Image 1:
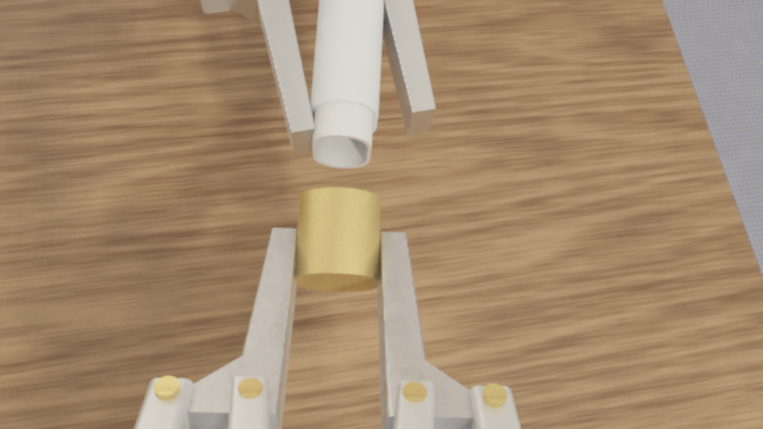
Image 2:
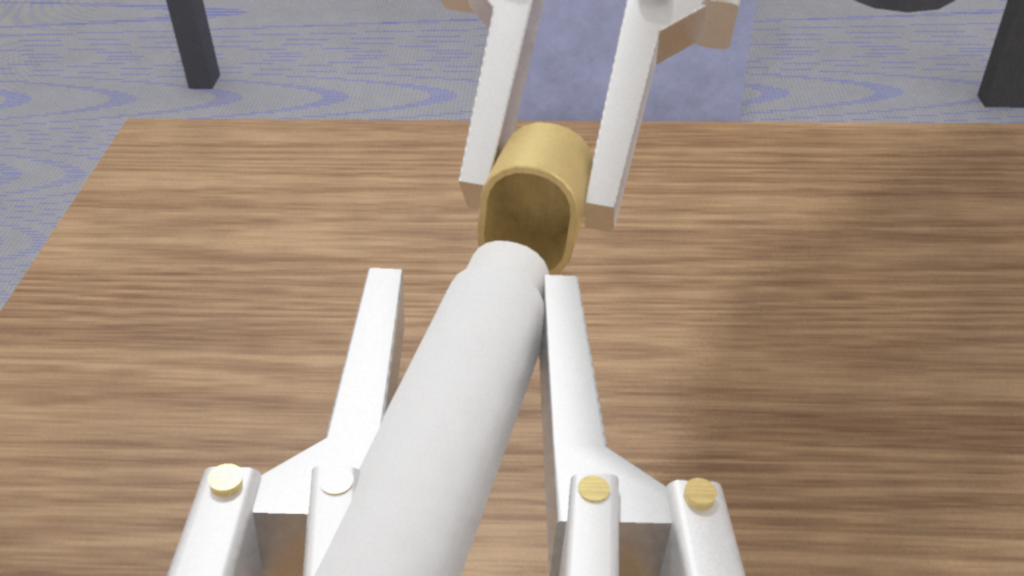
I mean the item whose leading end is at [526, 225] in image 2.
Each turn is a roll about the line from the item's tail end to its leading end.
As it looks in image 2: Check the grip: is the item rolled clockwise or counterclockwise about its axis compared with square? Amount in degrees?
Clockwise, 2°
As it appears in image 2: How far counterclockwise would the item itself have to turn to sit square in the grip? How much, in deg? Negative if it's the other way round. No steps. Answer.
2
